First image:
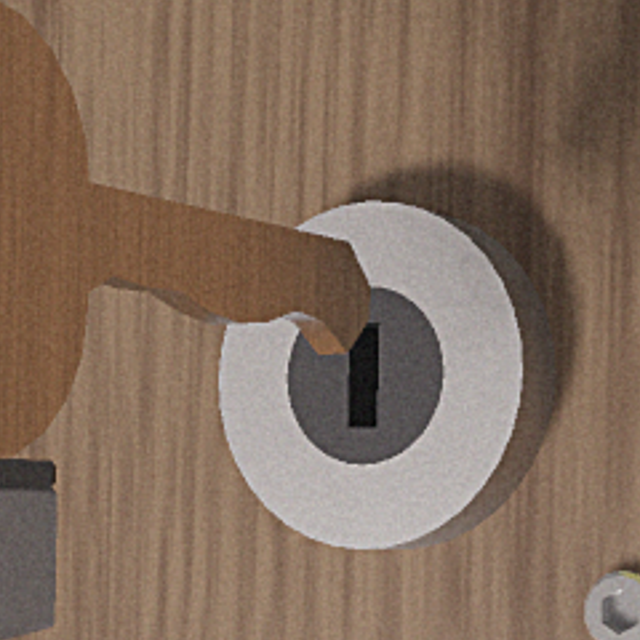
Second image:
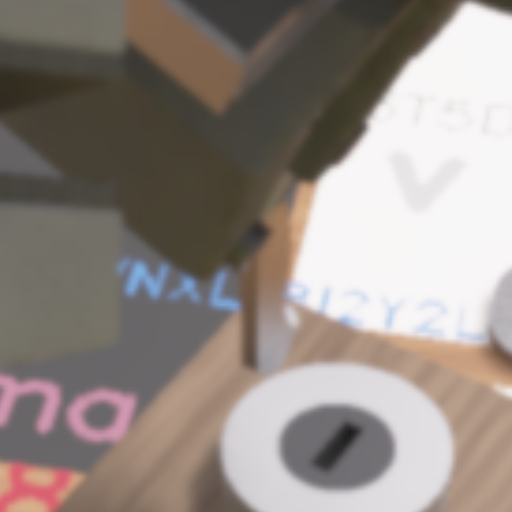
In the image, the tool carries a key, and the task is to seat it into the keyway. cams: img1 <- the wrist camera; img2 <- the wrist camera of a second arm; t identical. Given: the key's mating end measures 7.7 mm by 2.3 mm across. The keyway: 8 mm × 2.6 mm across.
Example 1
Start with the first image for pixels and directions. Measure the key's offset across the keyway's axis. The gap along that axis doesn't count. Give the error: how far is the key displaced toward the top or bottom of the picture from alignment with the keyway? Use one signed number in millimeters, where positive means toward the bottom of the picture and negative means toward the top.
-5.1 mm

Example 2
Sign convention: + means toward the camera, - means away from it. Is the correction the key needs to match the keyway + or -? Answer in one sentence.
The correction is -.
